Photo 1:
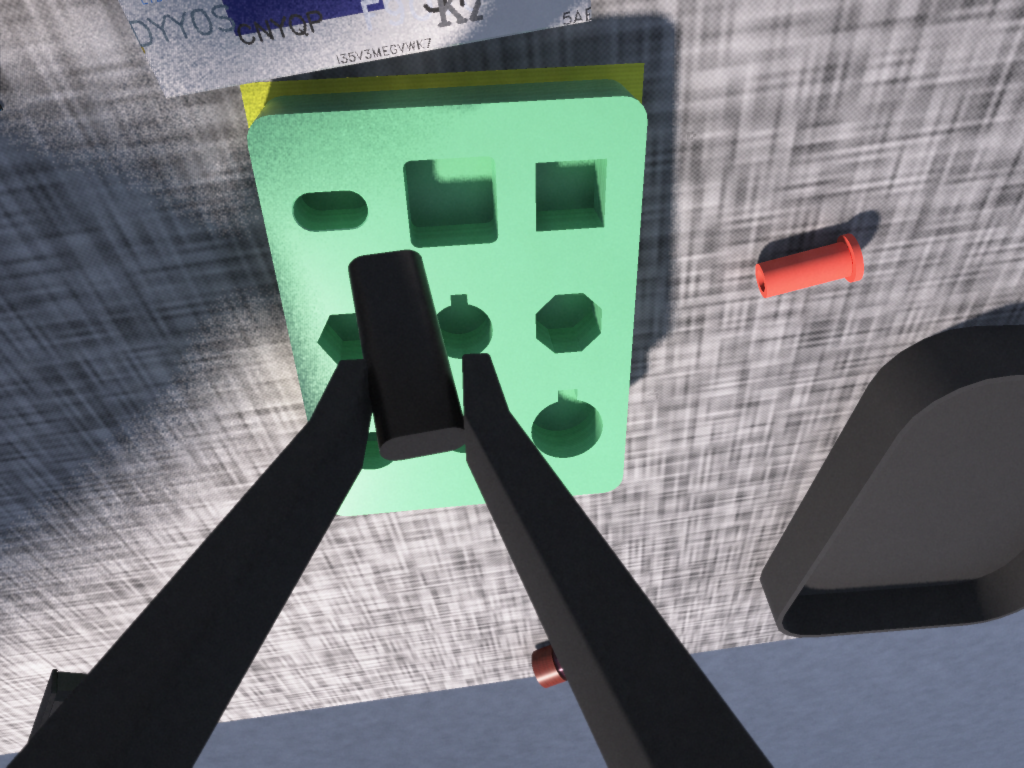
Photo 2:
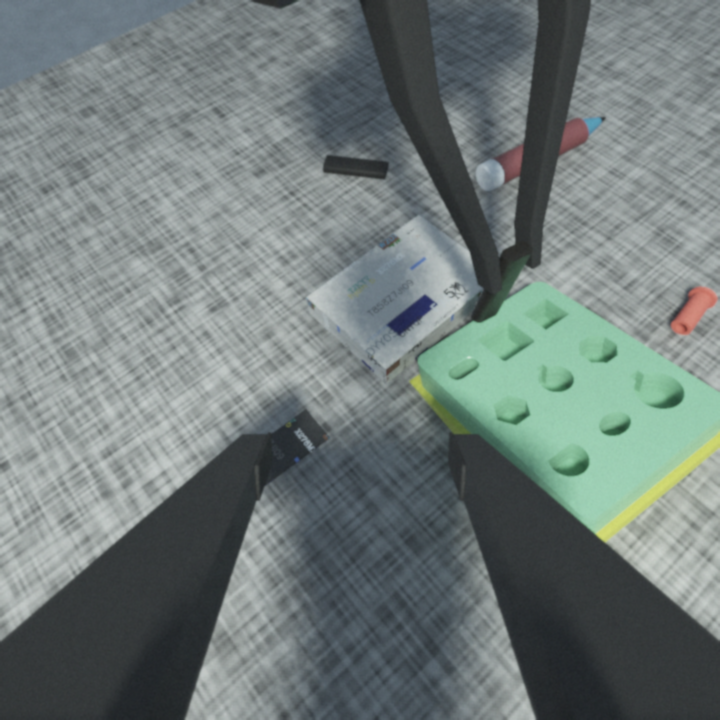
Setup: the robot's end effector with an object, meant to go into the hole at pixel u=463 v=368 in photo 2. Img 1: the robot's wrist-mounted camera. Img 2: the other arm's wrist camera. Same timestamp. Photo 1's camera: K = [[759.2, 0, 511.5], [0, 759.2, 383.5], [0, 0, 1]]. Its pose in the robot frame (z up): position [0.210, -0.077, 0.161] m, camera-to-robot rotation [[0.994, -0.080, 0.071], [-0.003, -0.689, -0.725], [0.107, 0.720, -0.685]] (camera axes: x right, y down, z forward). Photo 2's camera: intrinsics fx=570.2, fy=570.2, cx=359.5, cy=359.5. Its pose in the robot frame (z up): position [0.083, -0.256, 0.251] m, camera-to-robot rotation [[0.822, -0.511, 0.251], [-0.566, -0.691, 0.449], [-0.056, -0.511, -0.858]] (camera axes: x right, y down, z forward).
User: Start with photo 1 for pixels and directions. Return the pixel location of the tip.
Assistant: x=385, y=265
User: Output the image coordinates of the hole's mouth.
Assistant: x=330, y=211
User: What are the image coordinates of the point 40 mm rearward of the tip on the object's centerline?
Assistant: x=424, y=444
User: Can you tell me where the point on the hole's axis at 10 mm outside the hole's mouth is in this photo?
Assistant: x=325, y=228
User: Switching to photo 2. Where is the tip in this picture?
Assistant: x=484, y=313
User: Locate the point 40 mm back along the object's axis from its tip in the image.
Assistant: x=517, y=251
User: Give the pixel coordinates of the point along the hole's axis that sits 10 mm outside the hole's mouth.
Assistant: x=462, y=353
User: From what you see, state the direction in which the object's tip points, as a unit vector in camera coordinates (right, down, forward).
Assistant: [-0.12, 0.51, 0.85]
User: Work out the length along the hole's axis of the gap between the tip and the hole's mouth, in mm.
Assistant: 27.5 mm
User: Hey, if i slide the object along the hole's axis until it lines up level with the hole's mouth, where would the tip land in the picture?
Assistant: x=485, y=355
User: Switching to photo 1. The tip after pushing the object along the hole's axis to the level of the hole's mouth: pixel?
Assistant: x=390, y=212
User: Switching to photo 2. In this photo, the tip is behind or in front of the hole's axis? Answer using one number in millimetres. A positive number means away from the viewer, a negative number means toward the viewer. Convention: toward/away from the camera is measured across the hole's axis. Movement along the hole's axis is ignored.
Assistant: 6.9
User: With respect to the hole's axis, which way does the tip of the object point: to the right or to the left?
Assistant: Left
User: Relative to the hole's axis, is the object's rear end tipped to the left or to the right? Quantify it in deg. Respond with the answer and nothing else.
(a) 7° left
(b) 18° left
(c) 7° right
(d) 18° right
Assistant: d
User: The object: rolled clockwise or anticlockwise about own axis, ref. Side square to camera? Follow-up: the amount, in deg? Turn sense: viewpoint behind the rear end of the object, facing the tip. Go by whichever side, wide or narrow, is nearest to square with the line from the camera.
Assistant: Clockwise, 29°
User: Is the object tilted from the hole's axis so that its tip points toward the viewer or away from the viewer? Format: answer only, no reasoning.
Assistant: Away
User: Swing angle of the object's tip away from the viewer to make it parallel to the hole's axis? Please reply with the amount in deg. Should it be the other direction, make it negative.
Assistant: -10
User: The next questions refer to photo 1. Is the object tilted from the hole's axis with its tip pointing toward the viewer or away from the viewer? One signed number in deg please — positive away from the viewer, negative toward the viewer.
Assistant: -16
